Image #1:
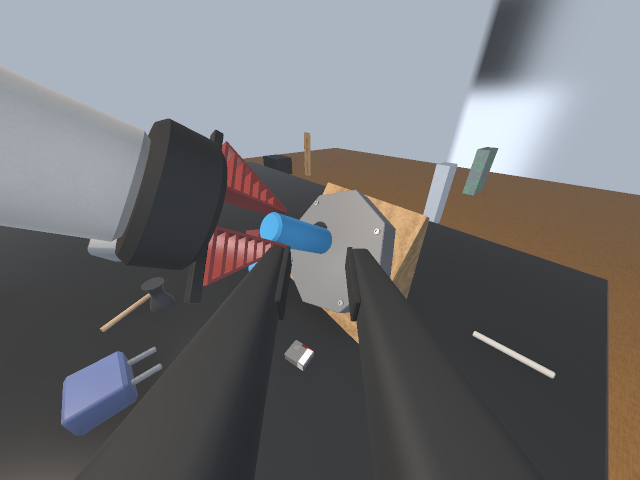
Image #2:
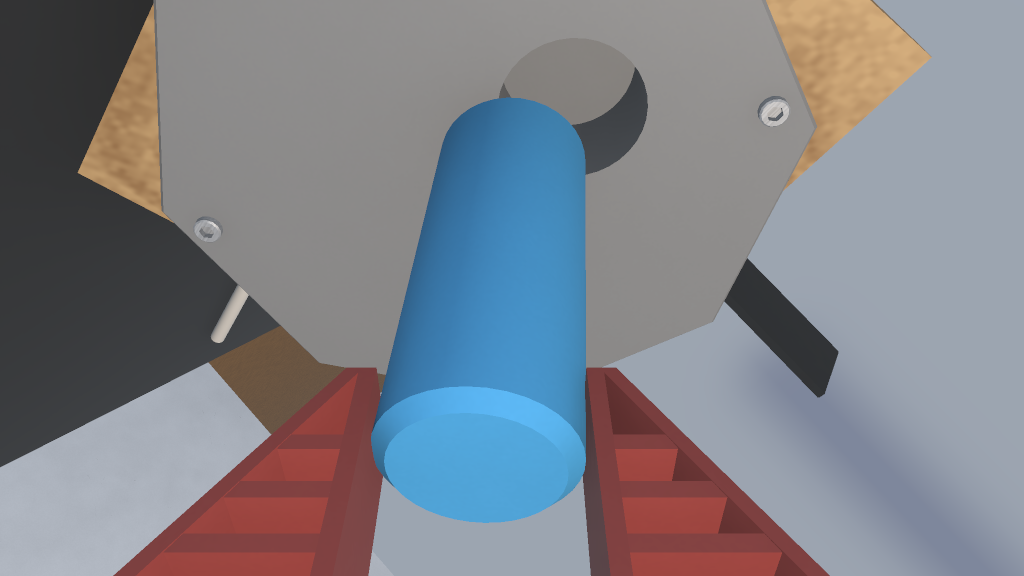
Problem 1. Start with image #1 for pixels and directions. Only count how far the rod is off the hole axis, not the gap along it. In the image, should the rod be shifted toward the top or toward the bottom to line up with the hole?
Toward the top
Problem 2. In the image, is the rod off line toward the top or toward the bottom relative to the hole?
Toward the bottom
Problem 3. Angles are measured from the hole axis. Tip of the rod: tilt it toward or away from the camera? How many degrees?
Toward, 4°
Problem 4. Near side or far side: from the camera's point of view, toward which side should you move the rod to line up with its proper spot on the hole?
Far side
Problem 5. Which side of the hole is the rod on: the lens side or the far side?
the lens side
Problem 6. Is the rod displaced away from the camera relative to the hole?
No
